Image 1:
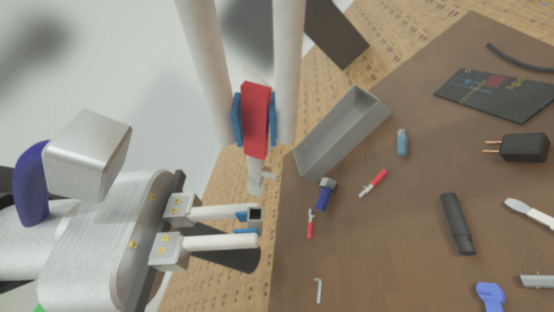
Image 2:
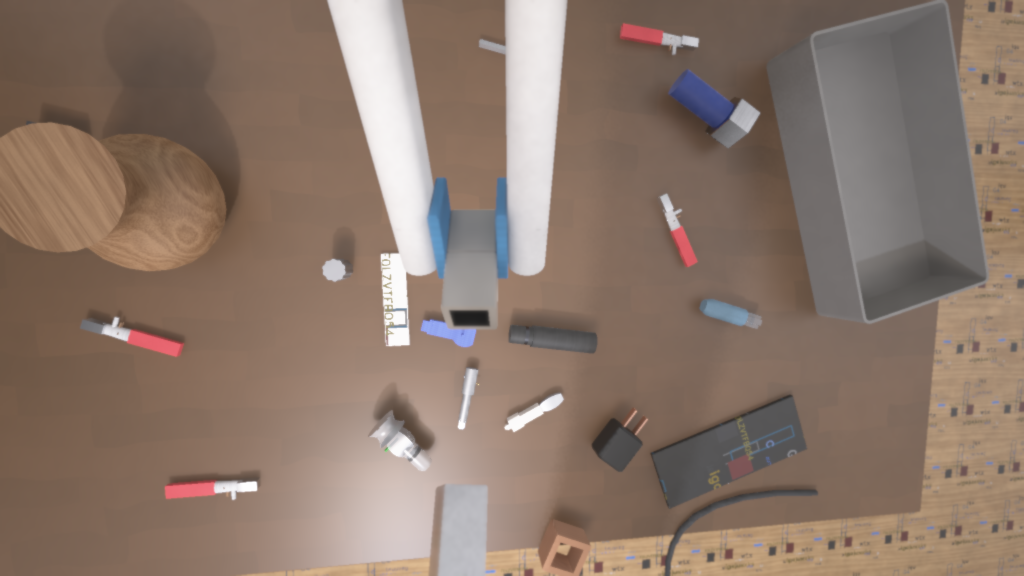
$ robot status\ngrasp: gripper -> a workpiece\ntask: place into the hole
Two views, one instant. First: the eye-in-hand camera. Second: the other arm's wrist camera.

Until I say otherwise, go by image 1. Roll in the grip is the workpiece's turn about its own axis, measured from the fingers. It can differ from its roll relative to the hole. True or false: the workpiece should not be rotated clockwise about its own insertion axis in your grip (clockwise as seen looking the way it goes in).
True
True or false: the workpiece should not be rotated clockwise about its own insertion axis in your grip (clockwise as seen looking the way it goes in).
True
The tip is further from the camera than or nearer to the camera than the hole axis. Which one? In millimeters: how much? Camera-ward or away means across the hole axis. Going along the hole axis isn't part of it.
0 mm
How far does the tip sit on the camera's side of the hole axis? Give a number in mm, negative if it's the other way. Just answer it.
0
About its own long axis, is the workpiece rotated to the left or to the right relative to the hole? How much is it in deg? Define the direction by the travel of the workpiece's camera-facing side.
left, 20.6°
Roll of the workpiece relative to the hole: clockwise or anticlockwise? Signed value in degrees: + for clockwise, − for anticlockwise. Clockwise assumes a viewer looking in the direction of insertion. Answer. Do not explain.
20.6
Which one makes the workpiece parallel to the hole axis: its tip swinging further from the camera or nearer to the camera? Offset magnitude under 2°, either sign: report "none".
none
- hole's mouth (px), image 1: x=255, y=213
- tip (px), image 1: x=255, y=190
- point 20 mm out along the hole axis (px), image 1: x=255, y=198
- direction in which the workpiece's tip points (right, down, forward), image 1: [-0.08, 0.65, 0.76]
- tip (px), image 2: x=461, y=486
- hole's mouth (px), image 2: x=470, y=318
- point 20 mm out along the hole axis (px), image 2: x=464, y=423
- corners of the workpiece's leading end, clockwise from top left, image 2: x=436, y=487, x=444, y=483, x=487, y=485, x=475, y=488
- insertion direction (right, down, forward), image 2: [0.00, -0.86, 0.50]
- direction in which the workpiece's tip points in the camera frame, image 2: [0.00, -0.86, 0.50]
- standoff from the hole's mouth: 30 mm
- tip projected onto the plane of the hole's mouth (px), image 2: x=470, y=318
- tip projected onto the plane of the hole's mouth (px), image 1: x=255, y=213
